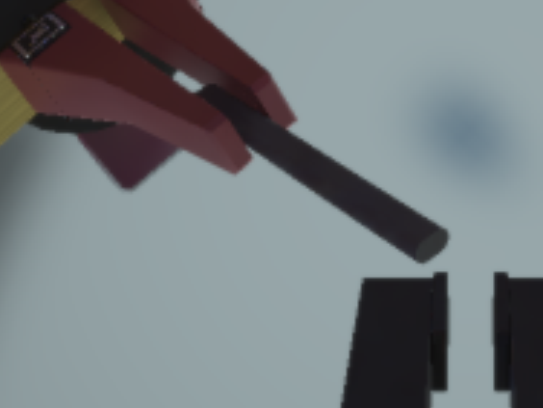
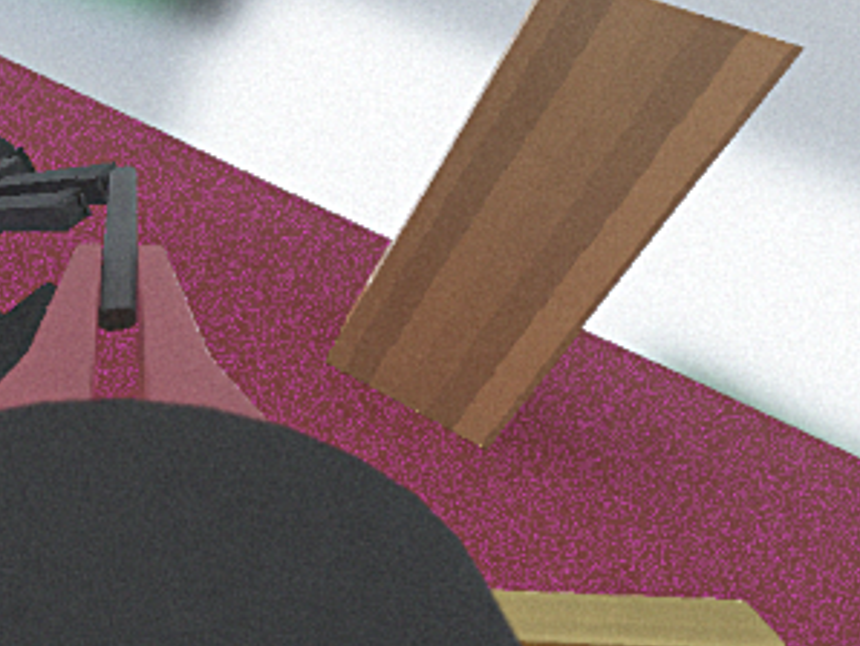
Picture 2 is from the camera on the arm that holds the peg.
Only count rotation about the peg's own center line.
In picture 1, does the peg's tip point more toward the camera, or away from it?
toward
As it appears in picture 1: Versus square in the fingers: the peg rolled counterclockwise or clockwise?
clockwise
